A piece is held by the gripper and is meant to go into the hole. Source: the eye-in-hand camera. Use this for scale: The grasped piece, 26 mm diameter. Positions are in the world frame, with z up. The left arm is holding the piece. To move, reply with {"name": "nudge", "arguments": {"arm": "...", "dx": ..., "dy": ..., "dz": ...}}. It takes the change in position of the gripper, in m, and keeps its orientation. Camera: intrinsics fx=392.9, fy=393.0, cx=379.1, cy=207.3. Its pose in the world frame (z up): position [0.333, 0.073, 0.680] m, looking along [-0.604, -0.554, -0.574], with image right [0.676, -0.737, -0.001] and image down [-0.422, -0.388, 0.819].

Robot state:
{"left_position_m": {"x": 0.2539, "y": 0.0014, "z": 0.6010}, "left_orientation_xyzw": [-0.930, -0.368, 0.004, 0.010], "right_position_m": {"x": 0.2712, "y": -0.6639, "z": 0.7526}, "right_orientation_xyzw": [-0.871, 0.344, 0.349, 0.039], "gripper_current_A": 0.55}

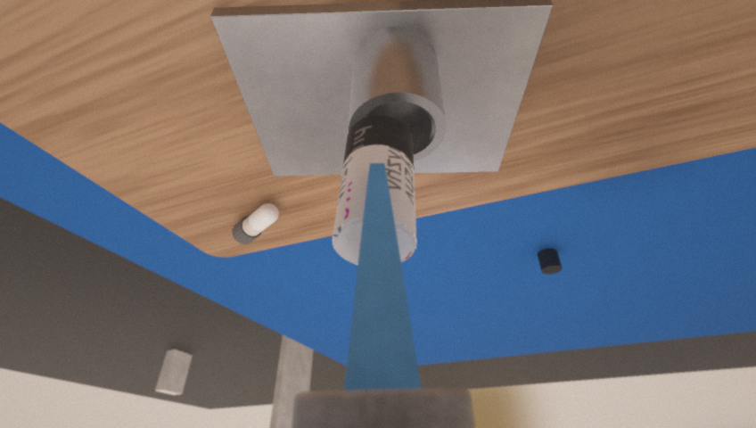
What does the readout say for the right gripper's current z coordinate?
0.7526

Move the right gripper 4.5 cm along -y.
{"name": "nudge", "arguments": {"arm": "right", "dx": 0.0000, "dy": -0.0450, "dz": 0.0000}}

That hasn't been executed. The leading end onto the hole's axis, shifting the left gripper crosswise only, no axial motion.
{"name": "nudge", "arguments": {"arm": "left", "dx": 0.0077, "dy": -0.0021, "dz": 0.0000}}
